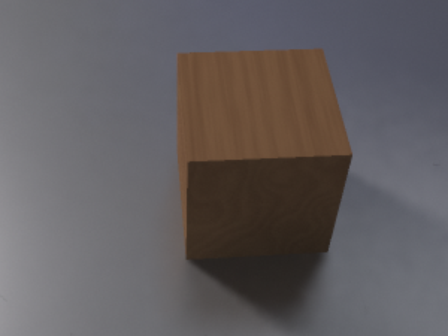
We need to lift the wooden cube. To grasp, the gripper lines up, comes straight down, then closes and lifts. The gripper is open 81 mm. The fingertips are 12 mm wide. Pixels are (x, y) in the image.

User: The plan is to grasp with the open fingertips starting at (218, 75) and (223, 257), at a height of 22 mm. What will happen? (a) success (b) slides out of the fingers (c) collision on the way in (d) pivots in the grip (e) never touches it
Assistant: a
